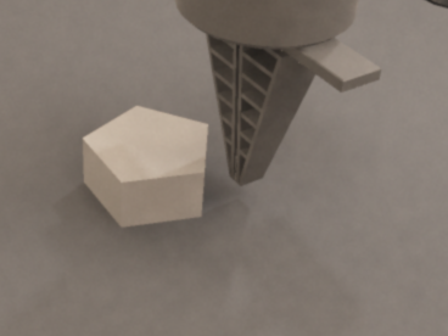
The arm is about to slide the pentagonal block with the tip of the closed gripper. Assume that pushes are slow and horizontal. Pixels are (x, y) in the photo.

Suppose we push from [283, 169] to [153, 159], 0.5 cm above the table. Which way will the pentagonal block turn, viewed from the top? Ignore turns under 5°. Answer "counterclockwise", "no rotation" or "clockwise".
counterclockwise
